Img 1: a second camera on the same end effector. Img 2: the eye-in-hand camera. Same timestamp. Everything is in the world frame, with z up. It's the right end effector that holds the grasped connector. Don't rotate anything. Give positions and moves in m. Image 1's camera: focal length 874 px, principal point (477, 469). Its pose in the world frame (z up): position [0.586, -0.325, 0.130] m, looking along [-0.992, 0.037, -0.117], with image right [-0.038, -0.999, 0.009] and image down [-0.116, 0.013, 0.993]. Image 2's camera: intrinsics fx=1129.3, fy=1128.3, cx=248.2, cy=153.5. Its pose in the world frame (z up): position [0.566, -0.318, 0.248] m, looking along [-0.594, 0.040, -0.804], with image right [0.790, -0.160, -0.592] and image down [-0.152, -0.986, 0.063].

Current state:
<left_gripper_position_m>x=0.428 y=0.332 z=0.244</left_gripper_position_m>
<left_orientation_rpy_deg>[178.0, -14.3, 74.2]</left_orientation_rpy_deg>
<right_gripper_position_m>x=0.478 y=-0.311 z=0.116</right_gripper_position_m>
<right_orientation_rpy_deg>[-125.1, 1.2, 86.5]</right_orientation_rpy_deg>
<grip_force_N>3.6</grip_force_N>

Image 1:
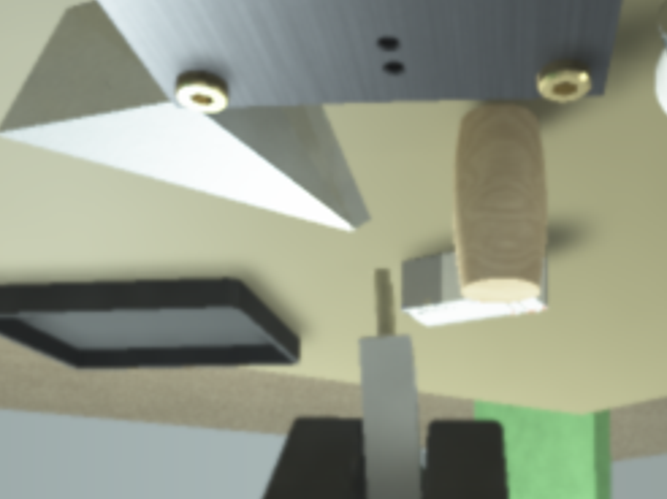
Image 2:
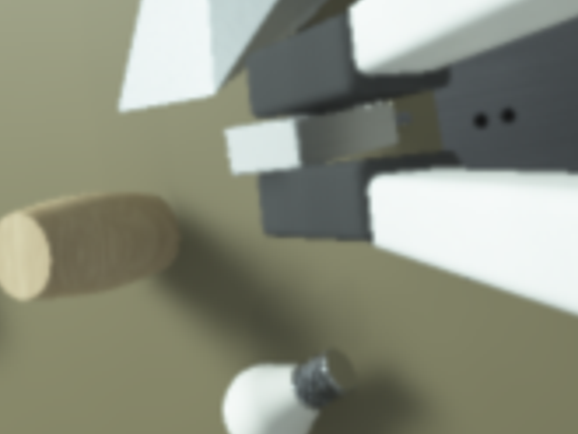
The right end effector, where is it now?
x=0.478 y=-0.311 z=0.116
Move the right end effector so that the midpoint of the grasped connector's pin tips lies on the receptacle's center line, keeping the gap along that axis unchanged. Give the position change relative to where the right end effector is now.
x=0.005 y=-0.002 z=0.000
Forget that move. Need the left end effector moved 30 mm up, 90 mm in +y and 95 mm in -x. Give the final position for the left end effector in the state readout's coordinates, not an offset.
x=0.333 y=0.422 z=0.274
